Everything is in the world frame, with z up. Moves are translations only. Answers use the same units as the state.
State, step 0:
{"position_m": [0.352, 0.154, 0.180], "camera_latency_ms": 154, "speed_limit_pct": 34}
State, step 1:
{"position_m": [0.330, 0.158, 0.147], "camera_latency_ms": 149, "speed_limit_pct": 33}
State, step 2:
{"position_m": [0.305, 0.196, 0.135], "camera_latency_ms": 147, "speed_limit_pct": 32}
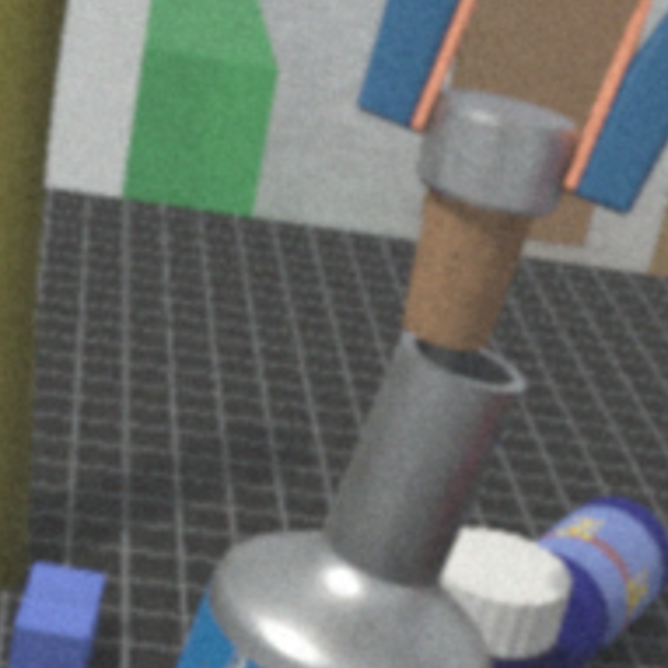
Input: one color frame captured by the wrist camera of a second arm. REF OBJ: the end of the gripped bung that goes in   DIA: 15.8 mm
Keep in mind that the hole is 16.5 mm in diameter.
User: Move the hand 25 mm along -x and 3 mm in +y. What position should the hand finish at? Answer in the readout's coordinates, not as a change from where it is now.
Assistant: [0.280, 0.199, 0.135]

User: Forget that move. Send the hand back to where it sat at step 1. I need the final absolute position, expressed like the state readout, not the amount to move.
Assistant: [0.330, 0.158, 0.147]
